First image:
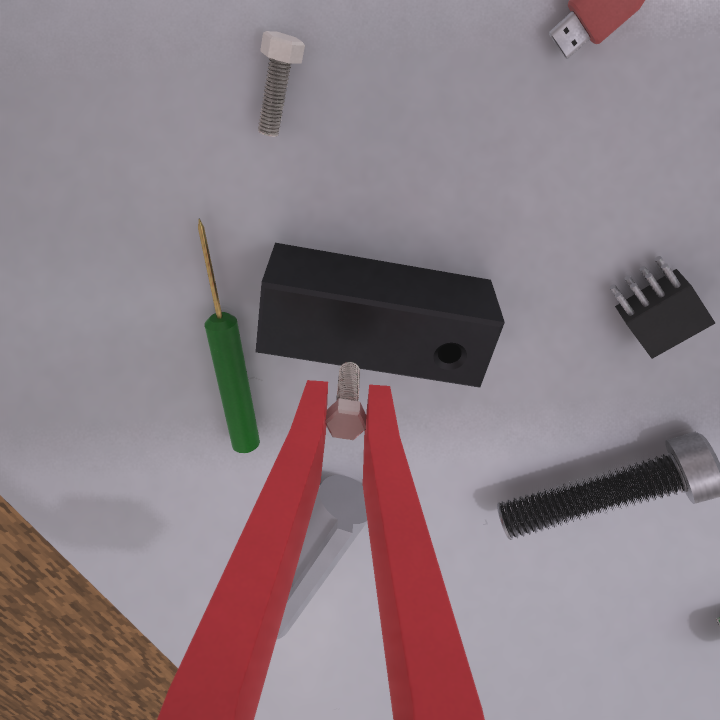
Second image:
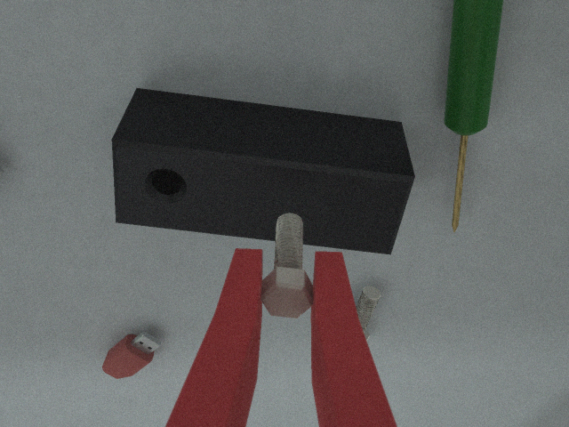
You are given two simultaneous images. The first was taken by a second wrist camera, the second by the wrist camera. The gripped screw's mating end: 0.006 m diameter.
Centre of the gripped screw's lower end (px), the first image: [349, 370]
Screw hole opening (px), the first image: [450, 356]
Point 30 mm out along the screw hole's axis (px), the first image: [461, 423]
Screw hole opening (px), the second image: [165, 186]
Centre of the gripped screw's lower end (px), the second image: [289, 222]
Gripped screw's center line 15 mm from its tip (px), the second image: [288, 269]
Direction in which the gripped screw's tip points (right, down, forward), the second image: [0.03, -0.62, 0.78]
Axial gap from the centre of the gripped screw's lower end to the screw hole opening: 11.4 mm
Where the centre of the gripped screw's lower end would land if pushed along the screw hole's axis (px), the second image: [290, 193]
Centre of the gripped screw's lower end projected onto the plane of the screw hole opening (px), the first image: [351, 347]

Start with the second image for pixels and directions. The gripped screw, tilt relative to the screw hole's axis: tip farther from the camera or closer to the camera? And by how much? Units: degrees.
1.2° closer

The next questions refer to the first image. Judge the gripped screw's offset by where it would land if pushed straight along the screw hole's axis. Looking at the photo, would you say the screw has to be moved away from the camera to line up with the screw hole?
Yes

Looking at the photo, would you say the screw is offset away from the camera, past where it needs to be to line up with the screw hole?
No

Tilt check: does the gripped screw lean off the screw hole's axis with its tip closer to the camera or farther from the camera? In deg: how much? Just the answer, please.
1.2° farther

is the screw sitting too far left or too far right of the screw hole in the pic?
too far left
